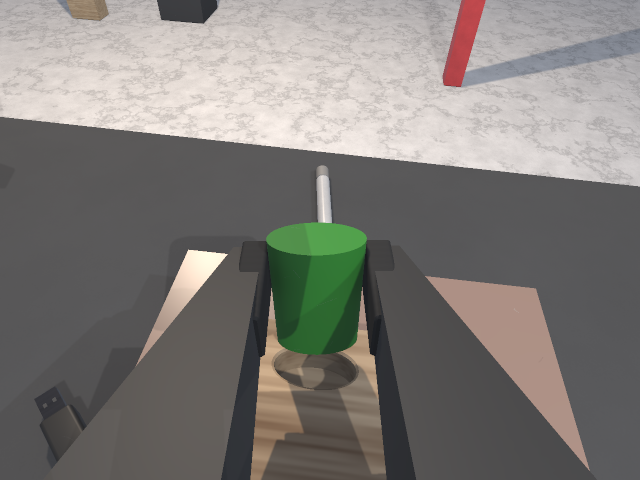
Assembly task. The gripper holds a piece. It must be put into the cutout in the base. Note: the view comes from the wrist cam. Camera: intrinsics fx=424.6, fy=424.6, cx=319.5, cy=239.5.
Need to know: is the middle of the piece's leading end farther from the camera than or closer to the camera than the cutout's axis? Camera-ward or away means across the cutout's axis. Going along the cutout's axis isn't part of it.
farther
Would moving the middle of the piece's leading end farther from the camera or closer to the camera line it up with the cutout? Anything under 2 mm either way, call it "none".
closer
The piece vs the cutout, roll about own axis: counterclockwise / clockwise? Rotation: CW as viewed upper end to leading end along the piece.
counterclockwise
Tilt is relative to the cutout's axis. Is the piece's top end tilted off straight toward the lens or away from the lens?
Away from the lens, 5 degrees.
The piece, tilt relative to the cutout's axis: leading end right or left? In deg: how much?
right, 2°
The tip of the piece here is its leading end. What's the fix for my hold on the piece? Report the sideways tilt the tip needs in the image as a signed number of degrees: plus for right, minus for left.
-2°
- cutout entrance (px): x=315, y=366
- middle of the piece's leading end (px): x=317, y=337
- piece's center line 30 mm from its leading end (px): x=316, y=262
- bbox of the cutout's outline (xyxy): [273, 346, 356, 387]
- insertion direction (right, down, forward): [-0.03, 0.69, 0.72]
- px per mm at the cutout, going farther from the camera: 3.2
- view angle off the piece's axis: 35°
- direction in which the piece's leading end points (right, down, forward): [0.00, 0.75, 0.66]
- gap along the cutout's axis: 7.8 mm
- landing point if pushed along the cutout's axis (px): x=316, y=351
